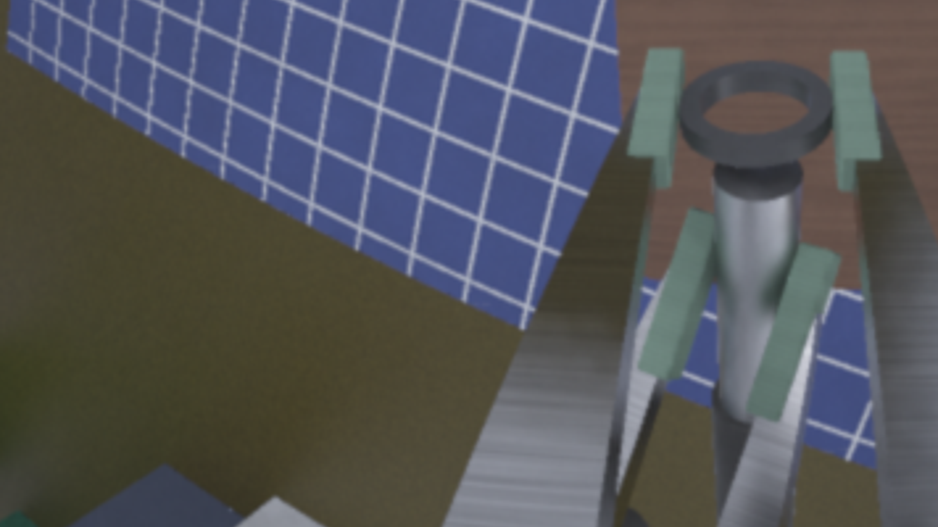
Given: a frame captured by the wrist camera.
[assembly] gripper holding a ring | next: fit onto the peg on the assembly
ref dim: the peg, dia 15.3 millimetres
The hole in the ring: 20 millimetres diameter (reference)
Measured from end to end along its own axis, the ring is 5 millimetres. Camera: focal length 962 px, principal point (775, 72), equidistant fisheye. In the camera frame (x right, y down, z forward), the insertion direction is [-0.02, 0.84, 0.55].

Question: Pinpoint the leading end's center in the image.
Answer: (756, 122)

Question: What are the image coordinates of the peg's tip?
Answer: (758, 172)

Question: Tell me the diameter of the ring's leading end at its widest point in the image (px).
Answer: 152 px

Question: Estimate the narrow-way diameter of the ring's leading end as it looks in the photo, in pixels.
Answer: 87 px

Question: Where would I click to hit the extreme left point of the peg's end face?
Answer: (712, 171)

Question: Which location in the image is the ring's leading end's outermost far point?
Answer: (757, 81)

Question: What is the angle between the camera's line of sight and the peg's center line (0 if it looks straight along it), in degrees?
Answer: 51 degrees

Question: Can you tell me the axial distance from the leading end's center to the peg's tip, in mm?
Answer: 1.1 mm

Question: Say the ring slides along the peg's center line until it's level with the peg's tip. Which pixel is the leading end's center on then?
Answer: (756, 127)

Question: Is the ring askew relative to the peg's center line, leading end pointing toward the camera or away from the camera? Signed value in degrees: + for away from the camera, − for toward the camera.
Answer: -1

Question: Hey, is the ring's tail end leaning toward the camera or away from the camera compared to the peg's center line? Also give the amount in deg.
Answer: away, 1 degree

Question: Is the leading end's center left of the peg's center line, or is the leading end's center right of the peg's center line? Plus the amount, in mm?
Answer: left, 0.3 mm

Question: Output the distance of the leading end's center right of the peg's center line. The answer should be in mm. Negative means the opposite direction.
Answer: -0.3

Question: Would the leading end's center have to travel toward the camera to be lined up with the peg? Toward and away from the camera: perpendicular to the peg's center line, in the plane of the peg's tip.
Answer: yes

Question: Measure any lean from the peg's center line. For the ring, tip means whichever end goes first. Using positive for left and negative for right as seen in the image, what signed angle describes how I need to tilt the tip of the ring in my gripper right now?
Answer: 3°

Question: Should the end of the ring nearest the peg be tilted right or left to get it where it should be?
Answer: left
